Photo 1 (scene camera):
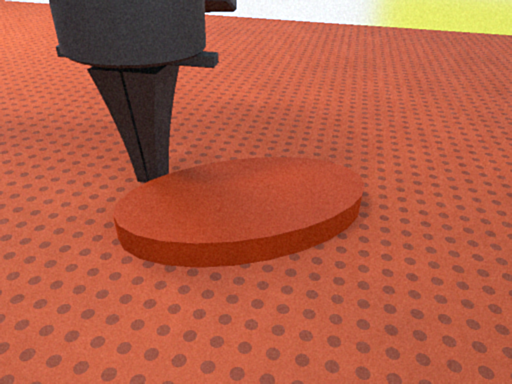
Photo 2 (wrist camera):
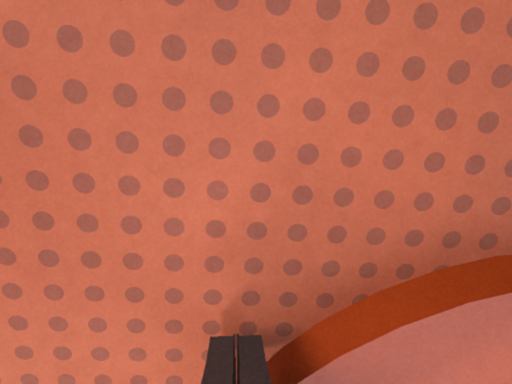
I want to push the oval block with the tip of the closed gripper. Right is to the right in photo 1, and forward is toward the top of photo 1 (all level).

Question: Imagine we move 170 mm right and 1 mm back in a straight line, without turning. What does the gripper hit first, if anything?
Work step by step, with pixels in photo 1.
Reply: Path of the gripper's tip: [153, 178] to [420, 184]
Height above the table: 6 mm to 6 mm
After 4 mm, a finger hits the oval block at [167, 174].
Answer: The oval block
